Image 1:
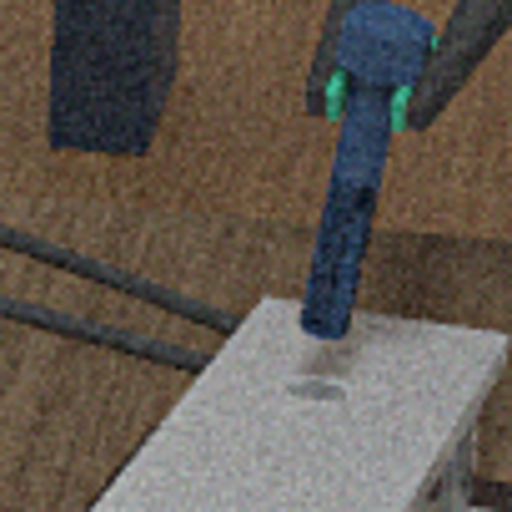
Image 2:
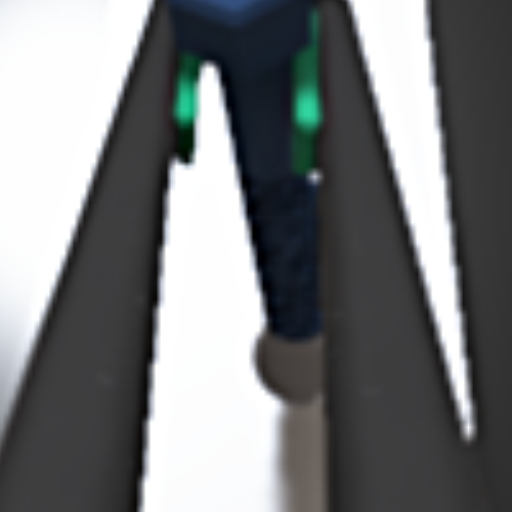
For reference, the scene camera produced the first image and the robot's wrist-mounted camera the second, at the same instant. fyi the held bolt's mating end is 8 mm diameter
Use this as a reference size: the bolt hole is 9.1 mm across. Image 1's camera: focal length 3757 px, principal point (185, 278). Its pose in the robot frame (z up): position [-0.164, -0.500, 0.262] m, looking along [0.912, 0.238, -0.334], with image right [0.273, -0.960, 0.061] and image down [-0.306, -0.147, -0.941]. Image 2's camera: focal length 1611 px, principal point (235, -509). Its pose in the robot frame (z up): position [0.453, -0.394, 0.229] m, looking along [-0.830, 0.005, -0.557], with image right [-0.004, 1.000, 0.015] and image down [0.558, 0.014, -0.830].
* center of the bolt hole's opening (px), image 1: (317, 387)
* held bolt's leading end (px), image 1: (323, 329)
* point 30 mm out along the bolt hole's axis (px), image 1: (332, 200)
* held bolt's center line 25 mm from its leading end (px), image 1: (355, 180)
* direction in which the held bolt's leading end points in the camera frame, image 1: [-0.18, 0.89, 0.43]
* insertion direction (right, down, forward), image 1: [-0.06, 0.94, 0.33]
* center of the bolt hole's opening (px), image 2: (296, 357)
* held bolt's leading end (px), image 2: (298, 309)
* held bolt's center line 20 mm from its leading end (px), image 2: (276, 185)
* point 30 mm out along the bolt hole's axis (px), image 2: (307, 193)
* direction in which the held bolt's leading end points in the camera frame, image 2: [0.13, 0.86, 0.50]
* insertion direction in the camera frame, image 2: [-0.02, 0.83, 0.56]
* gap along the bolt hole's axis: 9 mm
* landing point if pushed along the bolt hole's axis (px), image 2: (295, 357)
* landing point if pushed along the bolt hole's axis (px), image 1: (318, 387)

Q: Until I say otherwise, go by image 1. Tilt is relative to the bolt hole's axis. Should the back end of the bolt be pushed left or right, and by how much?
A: Left, 7°

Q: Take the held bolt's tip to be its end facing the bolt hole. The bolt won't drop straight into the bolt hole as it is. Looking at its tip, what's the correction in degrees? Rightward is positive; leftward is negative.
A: +7°

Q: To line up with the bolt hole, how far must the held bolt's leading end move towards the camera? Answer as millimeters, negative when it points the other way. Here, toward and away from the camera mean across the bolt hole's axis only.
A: 0

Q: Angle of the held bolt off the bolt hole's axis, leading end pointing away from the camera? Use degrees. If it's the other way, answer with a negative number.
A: 6

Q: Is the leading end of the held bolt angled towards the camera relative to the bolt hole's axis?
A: no
